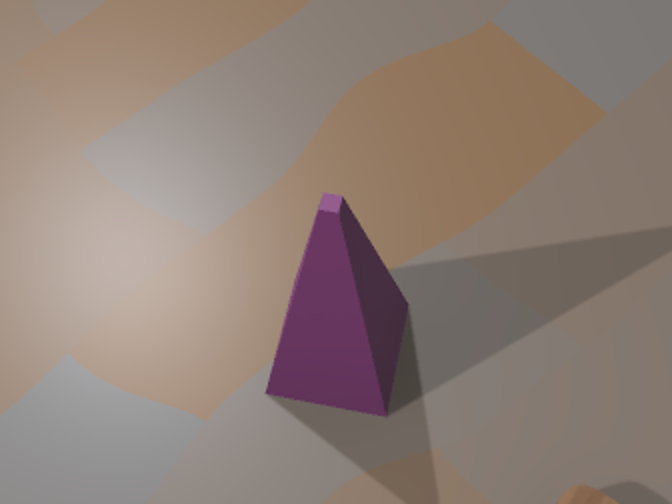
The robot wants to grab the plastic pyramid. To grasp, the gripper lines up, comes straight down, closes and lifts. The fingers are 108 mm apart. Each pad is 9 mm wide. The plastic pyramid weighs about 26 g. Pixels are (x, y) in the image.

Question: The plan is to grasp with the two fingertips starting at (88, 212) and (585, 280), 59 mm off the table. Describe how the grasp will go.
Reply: It's held firmly, and lifts cleanly.
